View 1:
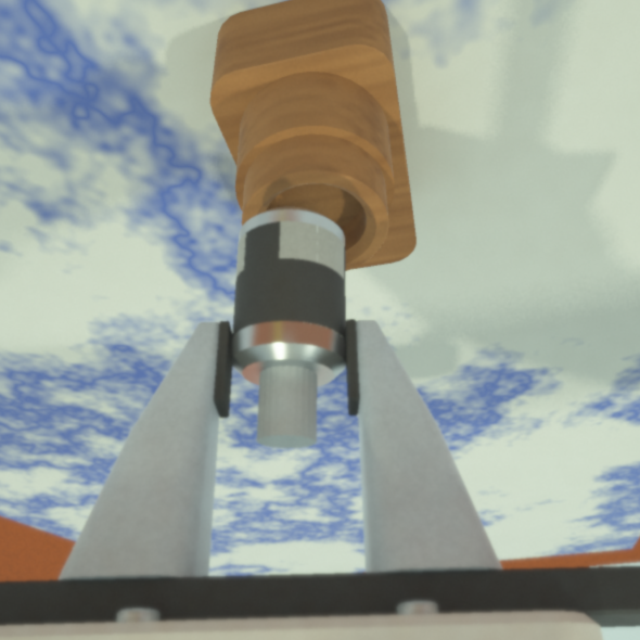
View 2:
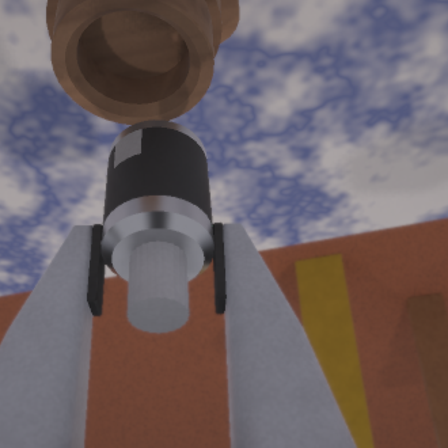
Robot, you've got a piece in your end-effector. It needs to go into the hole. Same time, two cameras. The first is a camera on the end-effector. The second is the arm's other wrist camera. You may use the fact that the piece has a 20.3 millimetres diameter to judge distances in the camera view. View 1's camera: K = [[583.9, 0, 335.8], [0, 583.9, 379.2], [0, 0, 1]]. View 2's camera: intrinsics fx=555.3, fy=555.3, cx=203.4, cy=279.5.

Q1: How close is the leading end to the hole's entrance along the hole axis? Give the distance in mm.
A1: 12 mm
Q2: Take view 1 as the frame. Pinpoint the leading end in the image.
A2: (292, 232)
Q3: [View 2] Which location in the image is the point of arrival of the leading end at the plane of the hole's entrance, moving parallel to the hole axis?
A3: (158, 113)
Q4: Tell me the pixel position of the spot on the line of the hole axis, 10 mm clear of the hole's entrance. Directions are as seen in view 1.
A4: (316, 265)
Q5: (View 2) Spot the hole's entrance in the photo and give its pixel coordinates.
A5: (133, 68)
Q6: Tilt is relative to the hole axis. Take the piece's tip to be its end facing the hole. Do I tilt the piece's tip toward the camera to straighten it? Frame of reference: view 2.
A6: Yes.
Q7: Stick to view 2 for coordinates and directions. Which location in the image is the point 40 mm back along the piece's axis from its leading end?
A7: (158, 309)
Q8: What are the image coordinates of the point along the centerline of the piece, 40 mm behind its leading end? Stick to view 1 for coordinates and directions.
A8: (286, 434)
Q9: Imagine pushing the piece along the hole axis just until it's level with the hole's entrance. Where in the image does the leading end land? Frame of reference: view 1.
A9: (293, 187)
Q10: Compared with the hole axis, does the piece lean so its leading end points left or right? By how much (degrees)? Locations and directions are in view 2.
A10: left, 0.3 degrees
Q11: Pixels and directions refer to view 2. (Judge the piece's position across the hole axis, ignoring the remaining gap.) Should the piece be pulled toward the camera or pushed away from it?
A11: pulled
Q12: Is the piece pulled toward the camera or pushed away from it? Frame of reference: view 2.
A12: pushed
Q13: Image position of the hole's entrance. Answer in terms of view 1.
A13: (315, 230)
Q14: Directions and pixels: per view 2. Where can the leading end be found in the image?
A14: (158, 155)
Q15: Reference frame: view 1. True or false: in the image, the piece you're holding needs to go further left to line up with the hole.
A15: False
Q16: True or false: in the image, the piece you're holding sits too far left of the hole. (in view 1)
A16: True
